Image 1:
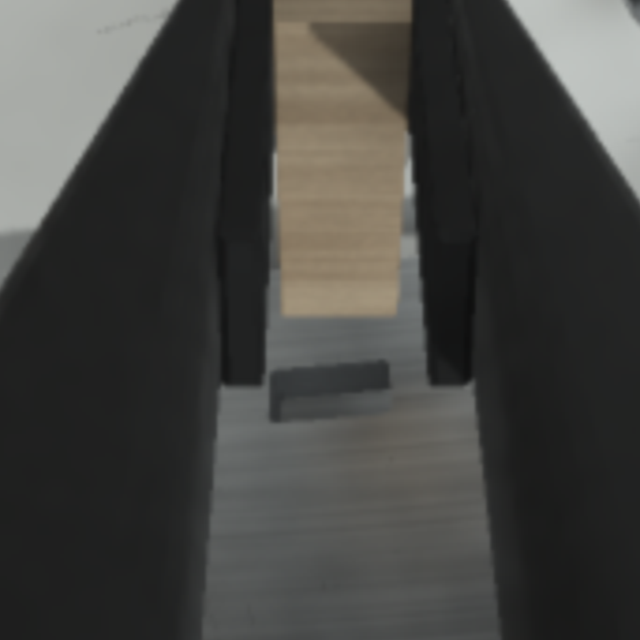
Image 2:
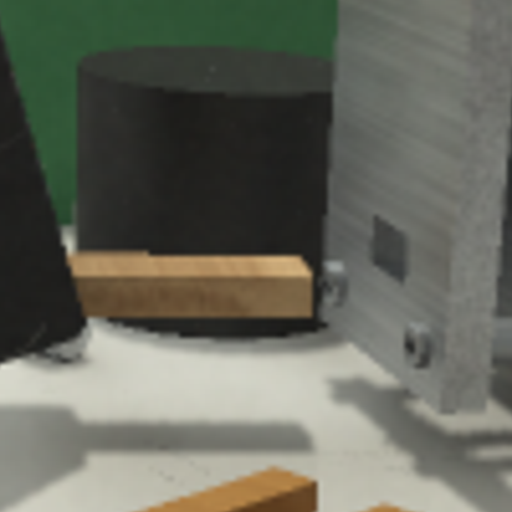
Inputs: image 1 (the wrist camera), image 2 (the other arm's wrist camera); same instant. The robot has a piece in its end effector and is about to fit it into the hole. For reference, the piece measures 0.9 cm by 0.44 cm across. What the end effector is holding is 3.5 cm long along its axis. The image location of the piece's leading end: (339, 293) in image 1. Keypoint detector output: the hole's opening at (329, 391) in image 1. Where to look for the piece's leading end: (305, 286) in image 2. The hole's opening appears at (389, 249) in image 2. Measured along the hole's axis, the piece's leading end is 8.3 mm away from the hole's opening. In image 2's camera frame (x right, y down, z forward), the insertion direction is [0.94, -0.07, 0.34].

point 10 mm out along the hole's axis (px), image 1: (307, 328)
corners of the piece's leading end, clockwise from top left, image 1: (281, 270), (395, 270), (397, 315), (281, 315)
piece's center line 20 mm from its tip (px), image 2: (112, 285)
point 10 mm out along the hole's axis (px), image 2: (298, 252)
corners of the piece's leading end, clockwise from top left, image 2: (298, 255), (313, 277), (311, 318), (297, 295)
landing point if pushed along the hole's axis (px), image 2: (379, 284)
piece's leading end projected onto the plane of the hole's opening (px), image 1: (355, 345)
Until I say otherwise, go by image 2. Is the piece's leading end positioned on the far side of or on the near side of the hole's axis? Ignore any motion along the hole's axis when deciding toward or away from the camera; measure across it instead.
far side
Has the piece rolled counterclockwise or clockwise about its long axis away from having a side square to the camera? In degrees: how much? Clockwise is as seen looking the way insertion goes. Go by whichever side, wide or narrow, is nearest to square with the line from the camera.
Can't tell exactly from this view: probably between 25.0° clockwise and 3.0° counterclockwise. A closer look or another angle would help.
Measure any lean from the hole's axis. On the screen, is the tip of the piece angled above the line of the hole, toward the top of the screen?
No
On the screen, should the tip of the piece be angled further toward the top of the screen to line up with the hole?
Yes
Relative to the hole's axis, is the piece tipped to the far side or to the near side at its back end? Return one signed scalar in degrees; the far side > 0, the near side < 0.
+9.5
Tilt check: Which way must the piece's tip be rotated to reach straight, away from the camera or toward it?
The tip must be rotated 9.5° away from the camera.
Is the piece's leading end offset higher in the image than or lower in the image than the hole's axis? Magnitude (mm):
lower, 3.5 mm
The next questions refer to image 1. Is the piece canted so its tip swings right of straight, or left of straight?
Left
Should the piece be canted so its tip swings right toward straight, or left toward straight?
Right
